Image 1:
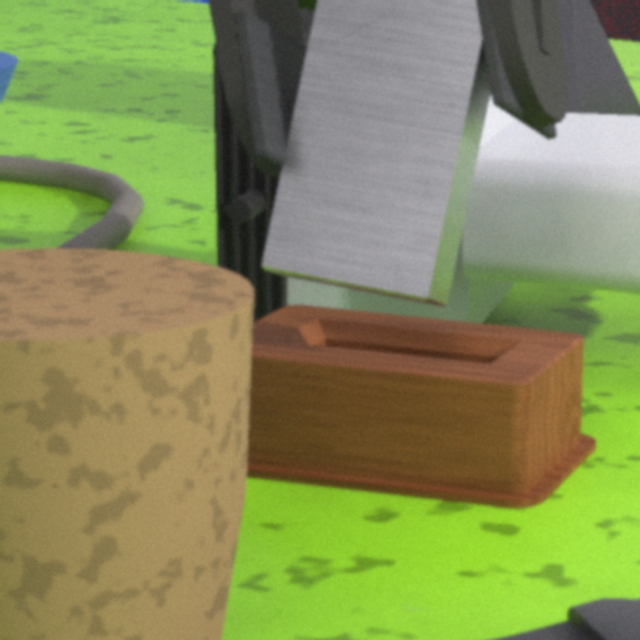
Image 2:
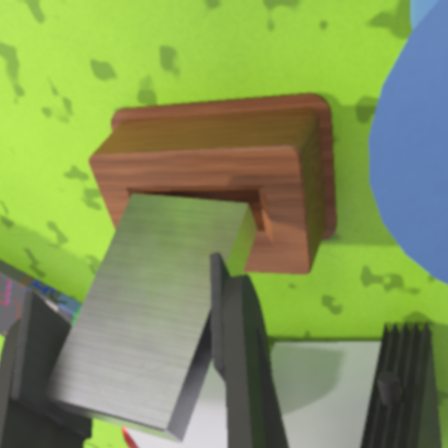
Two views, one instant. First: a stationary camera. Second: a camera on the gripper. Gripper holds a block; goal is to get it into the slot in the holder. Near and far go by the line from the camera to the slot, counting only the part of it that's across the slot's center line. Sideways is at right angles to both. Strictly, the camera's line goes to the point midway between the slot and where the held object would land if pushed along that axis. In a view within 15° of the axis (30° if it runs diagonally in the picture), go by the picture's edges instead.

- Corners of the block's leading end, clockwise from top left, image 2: (132, 192), (249, 202), (258, 228), (147, 216)
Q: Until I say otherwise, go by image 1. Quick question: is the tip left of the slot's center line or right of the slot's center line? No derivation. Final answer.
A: Left
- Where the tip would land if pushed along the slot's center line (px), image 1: (354, 349)
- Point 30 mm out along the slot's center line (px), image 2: (132, 329)
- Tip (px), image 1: (354, 288)
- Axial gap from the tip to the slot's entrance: 8 mm
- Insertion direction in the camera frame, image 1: [-0.06, 0.95, 0.30]
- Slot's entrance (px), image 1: (401, 340)
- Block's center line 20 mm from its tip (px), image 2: (152, 315)
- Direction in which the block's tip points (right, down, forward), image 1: [-0.20, 0.98, -0.02]
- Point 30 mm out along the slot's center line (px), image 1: (402, 97)
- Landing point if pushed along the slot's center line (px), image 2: (209, 185)
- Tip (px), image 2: (194, 210)
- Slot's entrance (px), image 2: (199, 217)
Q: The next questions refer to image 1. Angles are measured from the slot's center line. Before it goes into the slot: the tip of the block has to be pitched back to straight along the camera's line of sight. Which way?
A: Away from the lens
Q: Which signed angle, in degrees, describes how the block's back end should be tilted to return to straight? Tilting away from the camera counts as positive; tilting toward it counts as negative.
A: -16.4°
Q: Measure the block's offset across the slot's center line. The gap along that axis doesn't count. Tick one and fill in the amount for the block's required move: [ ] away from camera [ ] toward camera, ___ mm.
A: Away from camera, 5 mm
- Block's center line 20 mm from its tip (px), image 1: (388, 125)
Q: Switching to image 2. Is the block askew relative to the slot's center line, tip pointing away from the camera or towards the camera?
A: Towards
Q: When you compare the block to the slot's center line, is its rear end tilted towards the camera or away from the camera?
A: Away
